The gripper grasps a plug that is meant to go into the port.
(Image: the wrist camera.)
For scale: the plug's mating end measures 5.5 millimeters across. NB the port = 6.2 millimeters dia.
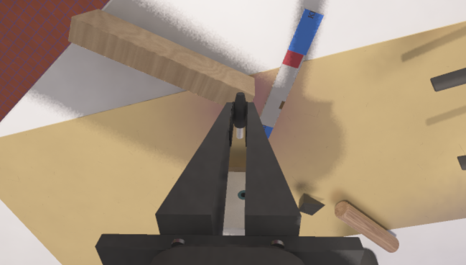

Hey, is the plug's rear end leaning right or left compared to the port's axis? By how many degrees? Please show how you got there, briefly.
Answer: Leading end at (239, 137)
30 mm back along its center line: (240, 103)
If it were straight, that would be at (239, 103)
The difference has a component of 1.1 px right
At about 1.35 px/mm, that's 1.1 / 1.35 = 0.8 mm
Its rear end leans asin(0.8 / 30) = 2° that way, so its leading end points left
Answer: Right, 2°
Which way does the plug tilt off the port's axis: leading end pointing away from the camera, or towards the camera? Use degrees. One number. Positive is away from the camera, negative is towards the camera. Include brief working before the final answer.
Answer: If it were straight, the plug would be seen about 56° from end-on
It's seen about 57° from end-on
Its rear end leans 57 - 56 = 1° away from the camera, so its leading end points towards the camera
Answer: -1
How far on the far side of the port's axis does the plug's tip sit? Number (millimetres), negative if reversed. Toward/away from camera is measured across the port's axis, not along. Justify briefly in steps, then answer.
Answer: Leading end at (239, 137), port at (244, 194)
Gap along the axis ≈ 67.8 mm
Pushed straight in, it lands at (240, 199)
Its miss has a component of 4.9 px towards the camera
Scale that way ≈ 0.83 px/mm
Offset = 4.9 / 0.83 = 5.9 mm
Answer: -5.9
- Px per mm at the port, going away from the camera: 0.8
